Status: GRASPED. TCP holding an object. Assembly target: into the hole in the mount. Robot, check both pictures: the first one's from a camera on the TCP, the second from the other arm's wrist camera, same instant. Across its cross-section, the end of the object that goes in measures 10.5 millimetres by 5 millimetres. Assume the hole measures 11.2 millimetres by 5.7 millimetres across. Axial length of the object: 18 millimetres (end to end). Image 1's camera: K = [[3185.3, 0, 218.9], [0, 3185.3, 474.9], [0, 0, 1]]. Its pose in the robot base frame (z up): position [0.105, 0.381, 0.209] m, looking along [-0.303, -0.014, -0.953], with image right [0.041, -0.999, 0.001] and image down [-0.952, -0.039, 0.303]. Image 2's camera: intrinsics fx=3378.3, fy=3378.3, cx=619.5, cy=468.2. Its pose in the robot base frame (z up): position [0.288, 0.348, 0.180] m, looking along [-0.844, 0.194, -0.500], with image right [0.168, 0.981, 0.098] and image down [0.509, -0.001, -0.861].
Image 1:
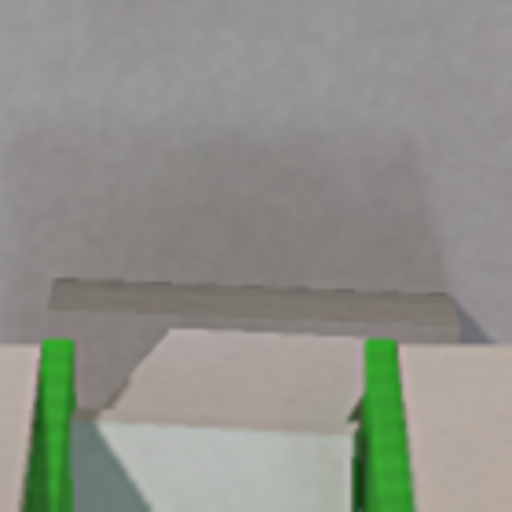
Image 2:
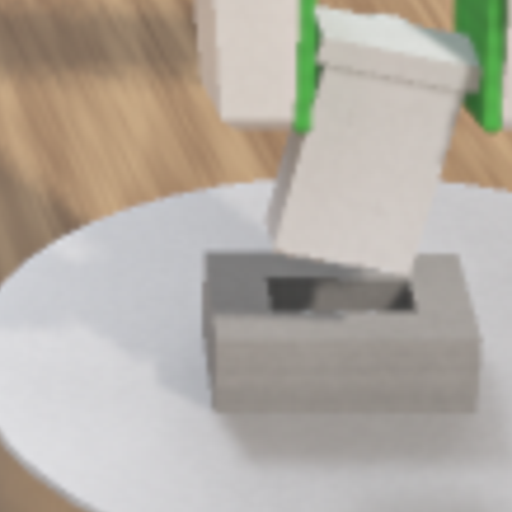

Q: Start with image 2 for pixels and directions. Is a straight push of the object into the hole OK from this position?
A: Not yet. Tilt the object's rear end 11° to the left, pivoting on its tip. Twist it 2° clockwise, as seen from its rear end. Move the object 0.6 mm to the right and 6.1 mm further from the camera. Then guide it straight in.
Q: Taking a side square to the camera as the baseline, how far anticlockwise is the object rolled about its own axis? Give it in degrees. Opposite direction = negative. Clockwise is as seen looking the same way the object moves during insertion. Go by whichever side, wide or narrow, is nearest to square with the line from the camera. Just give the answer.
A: 15
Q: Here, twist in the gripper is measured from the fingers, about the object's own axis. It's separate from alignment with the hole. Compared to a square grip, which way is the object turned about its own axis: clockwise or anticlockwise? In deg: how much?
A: 0°
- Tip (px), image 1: x=283, y=384
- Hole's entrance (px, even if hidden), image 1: x=247, y=461
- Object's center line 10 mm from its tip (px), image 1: x=243, y=442
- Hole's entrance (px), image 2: x=341, y=295
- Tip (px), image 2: x=336, y=250
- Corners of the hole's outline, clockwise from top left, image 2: x=265, y=277, x=409, y=279, x=417, y=313, x=271, y=312
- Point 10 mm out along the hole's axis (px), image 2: x=348, y=178
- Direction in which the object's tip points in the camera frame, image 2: [-0.29, 0.84, 0.46]
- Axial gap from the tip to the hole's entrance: 6.9 mm
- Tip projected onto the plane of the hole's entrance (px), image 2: x=331, y=332
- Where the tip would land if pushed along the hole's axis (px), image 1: x=280, y=345
